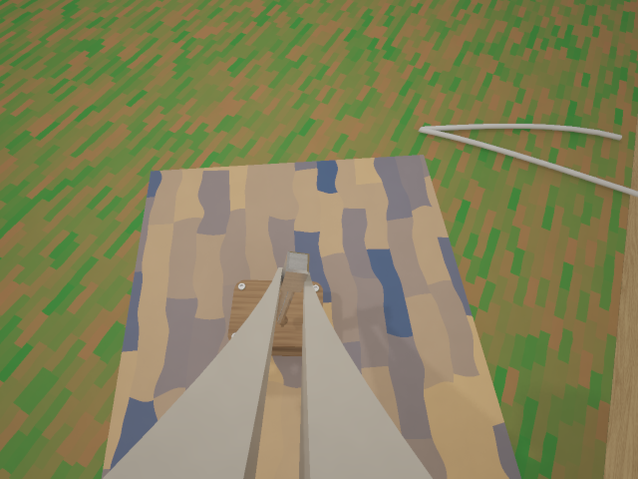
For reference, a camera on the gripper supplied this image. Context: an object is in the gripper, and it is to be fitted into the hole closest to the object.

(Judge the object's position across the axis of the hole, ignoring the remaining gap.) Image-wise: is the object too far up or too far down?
Too far down

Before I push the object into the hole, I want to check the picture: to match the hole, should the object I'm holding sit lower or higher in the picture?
higher

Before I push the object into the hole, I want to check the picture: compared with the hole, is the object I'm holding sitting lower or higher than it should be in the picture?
lower

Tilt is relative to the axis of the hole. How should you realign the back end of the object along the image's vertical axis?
Tilt it down

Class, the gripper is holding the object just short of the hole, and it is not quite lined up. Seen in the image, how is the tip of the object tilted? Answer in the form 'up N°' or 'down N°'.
down 3°

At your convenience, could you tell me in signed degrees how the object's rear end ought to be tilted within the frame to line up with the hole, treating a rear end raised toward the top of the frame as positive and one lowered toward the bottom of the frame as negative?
-3°

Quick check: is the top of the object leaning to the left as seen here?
No.

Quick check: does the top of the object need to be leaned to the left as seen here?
Yes.

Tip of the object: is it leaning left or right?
Left.
